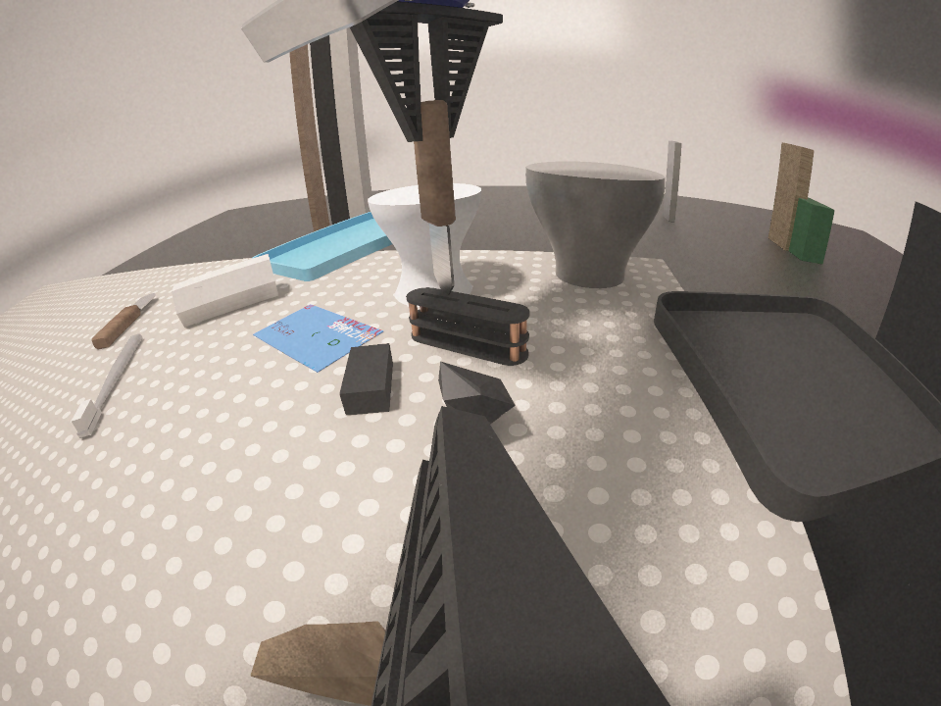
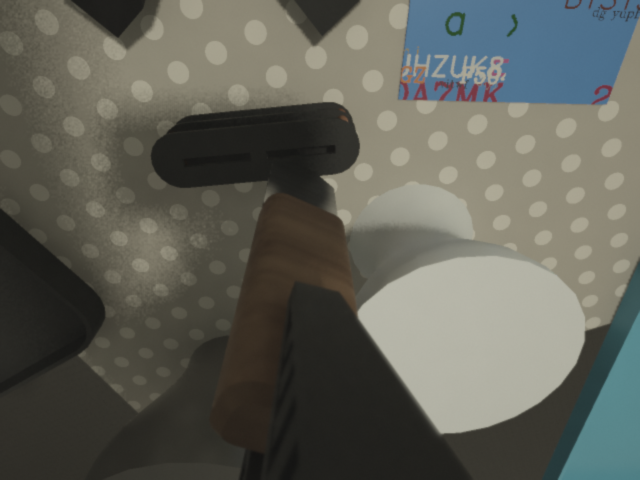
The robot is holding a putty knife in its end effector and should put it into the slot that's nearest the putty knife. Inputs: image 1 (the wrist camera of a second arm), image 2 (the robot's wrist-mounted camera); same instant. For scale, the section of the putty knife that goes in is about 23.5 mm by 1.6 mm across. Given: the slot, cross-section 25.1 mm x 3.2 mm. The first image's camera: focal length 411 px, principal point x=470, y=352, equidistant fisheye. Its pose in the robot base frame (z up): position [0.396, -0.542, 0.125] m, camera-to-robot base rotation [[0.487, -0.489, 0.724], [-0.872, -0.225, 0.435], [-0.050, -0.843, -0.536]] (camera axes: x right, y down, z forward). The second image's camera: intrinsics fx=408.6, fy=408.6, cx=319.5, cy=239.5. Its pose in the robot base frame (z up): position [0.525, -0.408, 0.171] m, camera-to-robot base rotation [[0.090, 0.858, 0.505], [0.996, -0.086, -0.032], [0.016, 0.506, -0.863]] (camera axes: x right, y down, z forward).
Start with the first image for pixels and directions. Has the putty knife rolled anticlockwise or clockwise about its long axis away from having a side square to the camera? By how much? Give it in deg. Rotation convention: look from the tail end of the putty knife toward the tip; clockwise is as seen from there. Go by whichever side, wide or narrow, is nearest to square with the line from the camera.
Anticlockwise, 24°
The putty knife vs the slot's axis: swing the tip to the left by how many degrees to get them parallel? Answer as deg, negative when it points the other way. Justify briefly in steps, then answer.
Tip at x=445, y=292
50 mm back along its center line: x=437, y=208
If it were straight, that would be at x=438, y=208
The difference has a component of 1.0 px to the left
At about 1.86 px/mm, that's 1.0 / 1.86 = 0.5 mm
Its tail end leans asin(0.5 / 50) = 1° that way, so its tip points to the right
So: +1
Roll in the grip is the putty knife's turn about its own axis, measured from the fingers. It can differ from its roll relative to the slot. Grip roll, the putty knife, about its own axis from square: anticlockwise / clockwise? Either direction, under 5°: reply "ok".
Clockwise
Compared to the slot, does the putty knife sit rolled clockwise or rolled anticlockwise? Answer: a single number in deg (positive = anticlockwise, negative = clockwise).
-31
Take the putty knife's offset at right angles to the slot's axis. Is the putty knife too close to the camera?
No.
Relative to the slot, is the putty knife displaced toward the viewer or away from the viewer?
Away from the viewer
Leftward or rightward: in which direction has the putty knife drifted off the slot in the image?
Rightward
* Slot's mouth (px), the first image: x=439, y=297
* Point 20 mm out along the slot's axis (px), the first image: x=436, y=264
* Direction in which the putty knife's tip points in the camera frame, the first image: [0.06, 0.84, 0.54]
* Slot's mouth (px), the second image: x=300, y=152
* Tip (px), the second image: x=303, y=168
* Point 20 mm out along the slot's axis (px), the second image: x=299, y=172
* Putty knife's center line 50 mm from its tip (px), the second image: x=301, y=234
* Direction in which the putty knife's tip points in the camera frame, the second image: [-0.02, -0.50, 0.87]
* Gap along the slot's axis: 0.6 mm
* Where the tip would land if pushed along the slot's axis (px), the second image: x=303, y=168
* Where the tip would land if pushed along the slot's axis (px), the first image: x=445, y=292
